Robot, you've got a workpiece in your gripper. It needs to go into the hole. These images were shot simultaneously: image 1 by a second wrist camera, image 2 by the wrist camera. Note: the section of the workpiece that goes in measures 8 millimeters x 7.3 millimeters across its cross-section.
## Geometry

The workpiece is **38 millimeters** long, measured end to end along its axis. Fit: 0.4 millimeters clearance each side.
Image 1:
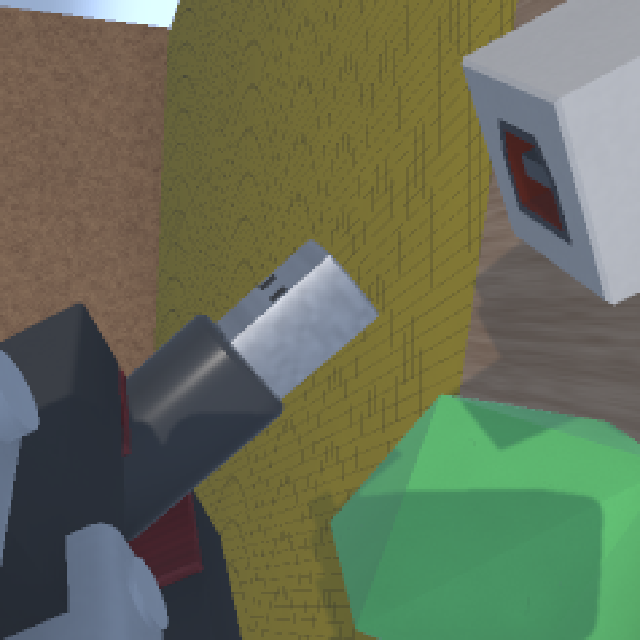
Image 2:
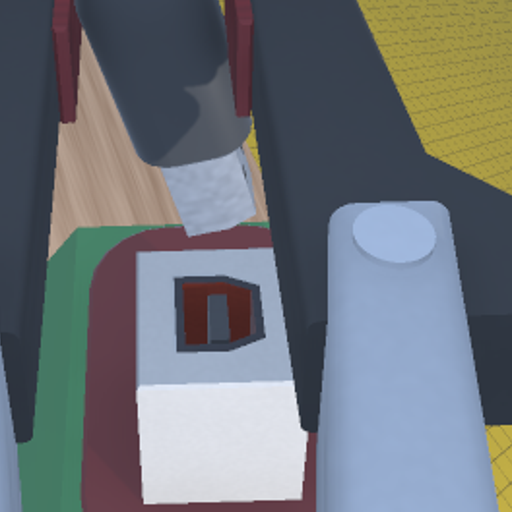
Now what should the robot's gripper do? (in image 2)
Swing the workpiece's back end 13° to the right and 6° away from the viewer, pivoting on its tip. Then push it straight in.

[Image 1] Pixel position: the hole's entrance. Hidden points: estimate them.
[530, 178]

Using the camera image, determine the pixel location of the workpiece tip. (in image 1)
[343, 273]

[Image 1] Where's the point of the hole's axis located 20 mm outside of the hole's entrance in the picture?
[324, 283]

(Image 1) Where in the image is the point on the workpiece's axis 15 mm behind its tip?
[220, 380]

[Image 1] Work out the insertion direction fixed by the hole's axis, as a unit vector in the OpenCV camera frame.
[0.88, -0.43, -0.19]

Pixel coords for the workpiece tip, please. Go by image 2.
[220, 201]

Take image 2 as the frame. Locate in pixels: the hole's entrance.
[218, 312]

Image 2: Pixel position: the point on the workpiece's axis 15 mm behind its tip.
[185, 106]

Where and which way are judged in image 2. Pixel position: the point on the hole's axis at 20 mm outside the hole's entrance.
[220, 188]

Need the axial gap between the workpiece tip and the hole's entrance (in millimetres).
18

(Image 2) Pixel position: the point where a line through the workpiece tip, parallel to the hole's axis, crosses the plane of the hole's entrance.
[218, 311]

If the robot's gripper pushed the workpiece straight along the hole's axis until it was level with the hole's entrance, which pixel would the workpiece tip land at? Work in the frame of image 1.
[530, 178]
